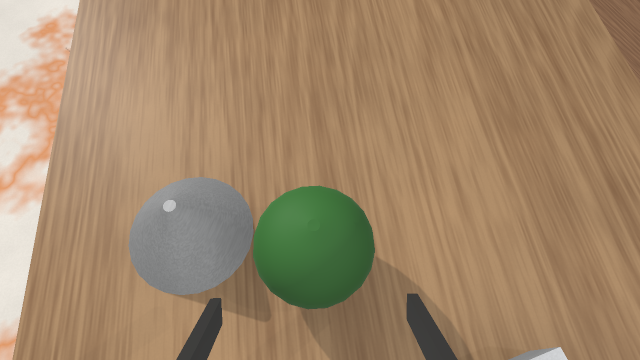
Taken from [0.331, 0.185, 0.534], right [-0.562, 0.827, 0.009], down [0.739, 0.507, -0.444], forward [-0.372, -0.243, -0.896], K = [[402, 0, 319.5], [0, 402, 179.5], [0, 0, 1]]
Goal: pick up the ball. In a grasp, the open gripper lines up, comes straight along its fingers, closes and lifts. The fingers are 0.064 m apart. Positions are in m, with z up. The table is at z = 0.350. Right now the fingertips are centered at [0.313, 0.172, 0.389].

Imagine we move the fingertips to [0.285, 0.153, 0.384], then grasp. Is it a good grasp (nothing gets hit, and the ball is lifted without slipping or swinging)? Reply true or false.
true

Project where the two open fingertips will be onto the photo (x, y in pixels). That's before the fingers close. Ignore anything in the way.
[232, 222] and [393, 219]

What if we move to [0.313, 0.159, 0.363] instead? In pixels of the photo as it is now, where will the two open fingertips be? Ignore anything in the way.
[211, 301] and [366, 297]

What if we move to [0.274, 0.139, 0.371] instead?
[230, 195] and [374, 192]
